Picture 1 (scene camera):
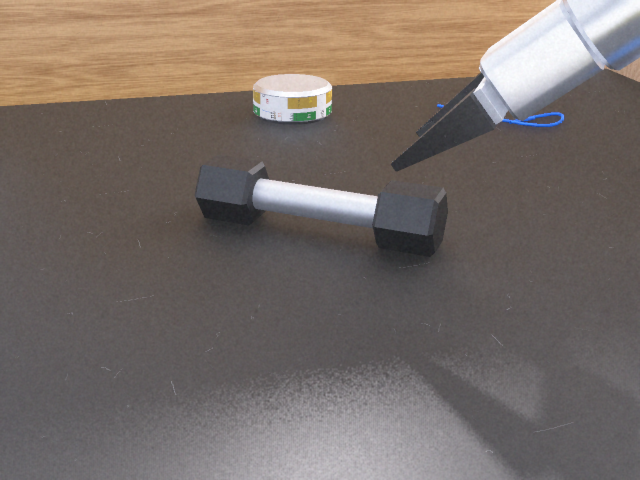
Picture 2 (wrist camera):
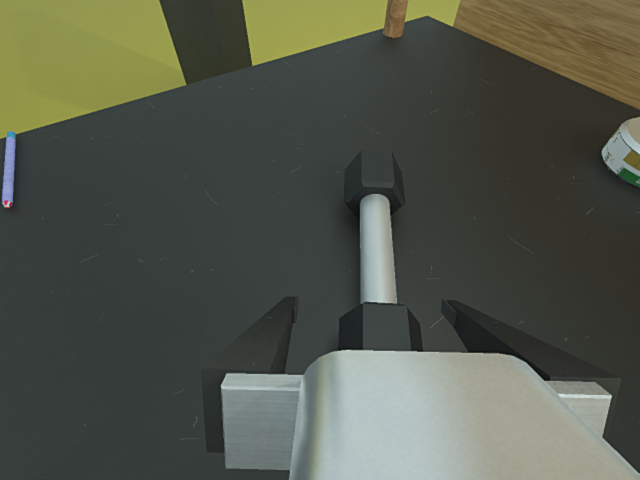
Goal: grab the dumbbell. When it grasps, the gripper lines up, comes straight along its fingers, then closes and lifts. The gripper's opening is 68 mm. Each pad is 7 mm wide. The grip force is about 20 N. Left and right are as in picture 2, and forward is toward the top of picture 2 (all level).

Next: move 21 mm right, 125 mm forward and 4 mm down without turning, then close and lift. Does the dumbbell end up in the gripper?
No.

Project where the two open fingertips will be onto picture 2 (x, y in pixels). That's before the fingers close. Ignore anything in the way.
(335, 147) and (430, 149)

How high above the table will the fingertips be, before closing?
74 mm

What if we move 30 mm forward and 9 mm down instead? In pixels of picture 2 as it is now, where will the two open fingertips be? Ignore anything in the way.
(301, 260) and (424, 262)

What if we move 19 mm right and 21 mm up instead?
(339, 279) and (499, 283)

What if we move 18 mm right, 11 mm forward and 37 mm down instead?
(332, 313) and (448, 316)

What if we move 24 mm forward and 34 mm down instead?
(302, 292) and (416, 295)

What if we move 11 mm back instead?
(297, 323) and (446, 326)

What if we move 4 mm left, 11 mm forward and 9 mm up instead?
(289, 271) and (432, 274)
